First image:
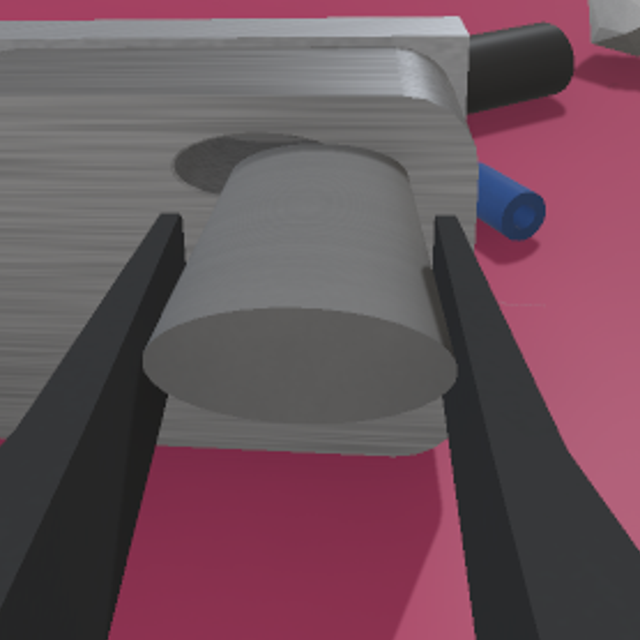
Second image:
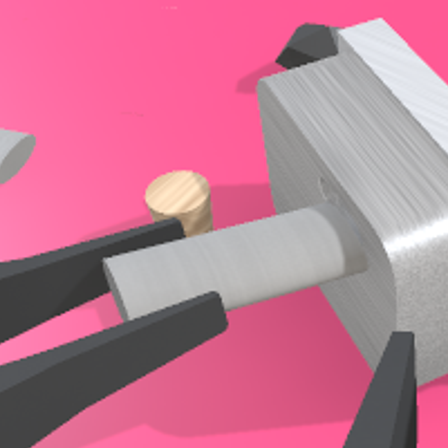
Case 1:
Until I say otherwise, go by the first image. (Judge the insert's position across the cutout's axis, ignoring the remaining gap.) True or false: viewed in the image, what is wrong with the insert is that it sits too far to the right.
True
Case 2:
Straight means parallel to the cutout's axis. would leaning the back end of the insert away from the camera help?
yes
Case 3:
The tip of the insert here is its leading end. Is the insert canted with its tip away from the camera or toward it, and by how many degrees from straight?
Tip away from the camera, 7°
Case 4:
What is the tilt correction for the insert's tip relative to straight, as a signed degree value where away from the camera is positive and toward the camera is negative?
-7°
